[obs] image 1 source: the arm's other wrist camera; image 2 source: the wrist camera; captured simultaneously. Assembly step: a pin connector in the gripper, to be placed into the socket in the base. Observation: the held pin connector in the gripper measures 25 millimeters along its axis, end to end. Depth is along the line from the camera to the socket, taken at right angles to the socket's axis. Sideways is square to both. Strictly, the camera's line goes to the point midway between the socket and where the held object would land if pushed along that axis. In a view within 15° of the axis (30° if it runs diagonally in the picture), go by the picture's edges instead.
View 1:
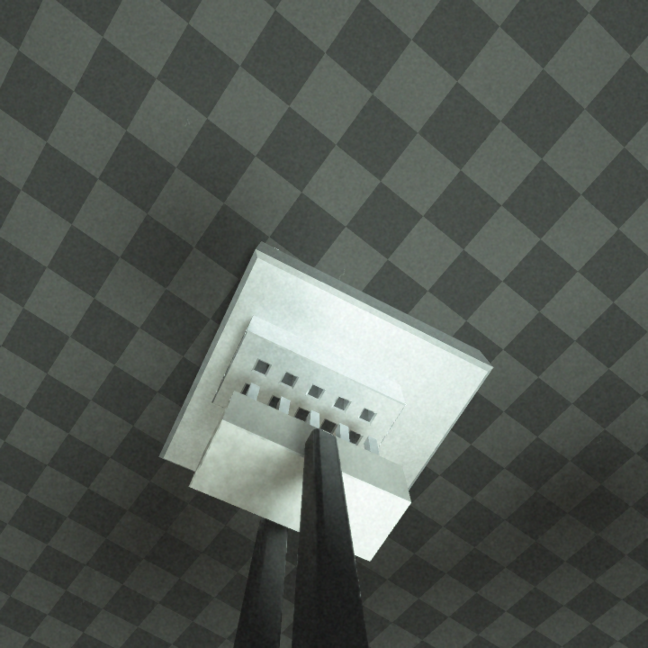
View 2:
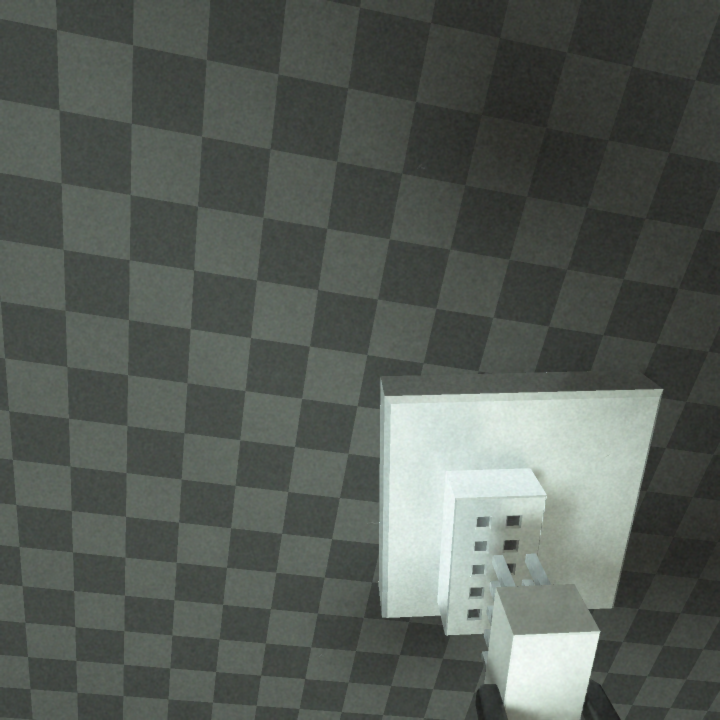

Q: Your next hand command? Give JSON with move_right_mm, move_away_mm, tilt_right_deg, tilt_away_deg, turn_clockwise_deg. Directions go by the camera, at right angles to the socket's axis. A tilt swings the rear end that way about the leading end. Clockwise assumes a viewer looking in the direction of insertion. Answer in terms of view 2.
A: {"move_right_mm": 0.1, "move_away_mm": -0.4, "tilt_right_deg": 0, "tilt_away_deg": 0, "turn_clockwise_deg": 0}
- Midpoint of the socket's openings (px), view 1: (308, 404)
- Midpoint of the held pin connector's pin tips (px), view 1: (305, 428)
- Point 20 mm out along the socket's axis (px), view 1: (306, 446)
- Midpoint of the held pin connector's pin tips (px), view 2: (507, 608)
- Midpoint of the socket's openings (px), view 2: (493, 570)
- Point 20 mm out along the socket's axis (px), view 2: (517, 632)
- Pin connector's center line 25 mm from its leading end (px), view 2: (544, 706)
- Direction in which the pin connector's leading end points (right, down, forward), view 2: [-0.05, -0.38, 0.92]
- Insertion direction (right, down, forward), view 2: [-0.05, -0.37, 0.93]
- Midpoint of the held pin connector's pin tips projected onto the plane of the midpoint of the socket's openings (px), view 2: (493, 571)
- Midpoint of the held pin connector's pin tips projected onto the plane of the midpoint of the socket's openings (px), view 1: (307, 403)
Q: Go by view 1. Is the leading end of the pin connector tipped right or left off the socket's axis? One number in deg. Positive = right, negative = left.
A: 0
